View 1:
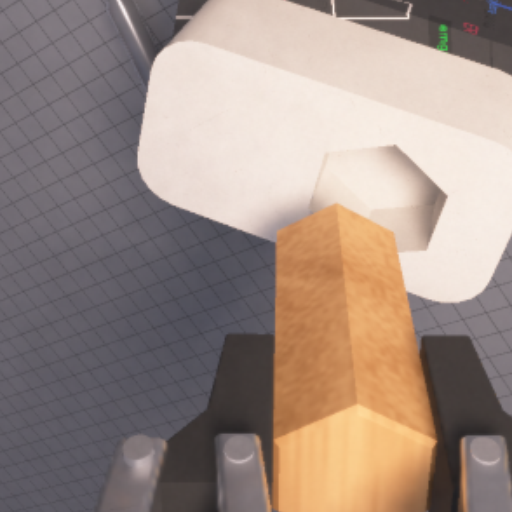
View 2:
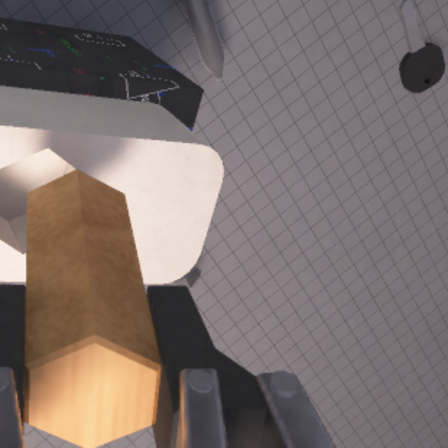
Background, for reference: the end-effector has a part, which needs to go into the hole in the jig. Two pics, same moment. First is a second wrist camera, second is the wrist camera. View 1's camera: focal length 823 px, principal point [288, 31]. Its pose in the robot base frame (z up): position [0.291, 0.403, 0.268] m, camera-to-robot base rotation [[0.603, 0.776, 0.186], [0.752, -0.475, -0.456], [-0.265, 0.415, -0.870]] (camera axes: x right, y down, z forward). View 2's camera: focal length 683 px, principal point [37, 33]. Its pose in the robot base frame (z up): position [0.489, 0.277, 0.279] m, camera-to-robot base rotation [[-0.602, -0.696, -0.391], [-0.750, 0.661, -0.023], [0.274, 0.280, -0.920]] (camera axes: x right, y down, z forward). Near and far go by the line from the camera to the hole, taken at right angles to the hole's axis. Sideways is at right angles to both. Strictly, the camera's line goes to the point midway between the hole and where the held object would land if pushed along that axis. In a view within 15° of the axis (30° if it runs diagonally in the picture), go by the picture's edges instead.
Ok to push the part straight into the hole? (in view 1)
No. Swing the part's back end 14 deg left and 8 deg away from the camera, pivoting on its tip. Turn it 13 deg clockwise, as seen from its back end. Shift the part 0.0057 m right and 0.0060 m toward the camera. Then slide it straight in.
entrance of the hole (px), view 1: [376, 202]
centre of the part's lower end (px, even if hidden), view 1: [333, 257]
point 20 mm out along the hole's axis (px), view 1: [360, 255]
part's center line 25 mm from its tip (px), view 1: [340, 333]
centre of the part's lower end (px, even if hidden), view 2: [74, 214]
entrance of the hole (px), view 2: [35, 202]
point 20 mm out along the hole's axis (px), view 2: [55, 239]
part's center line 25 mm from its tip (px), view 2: [80, 277]
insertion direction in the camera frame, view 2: [-0.27, -0.28, 0.92]
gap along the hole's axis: 0.0168 m
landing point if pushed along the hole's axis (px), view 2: [56, 185]
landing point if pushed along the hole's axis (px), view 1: [348, 213]
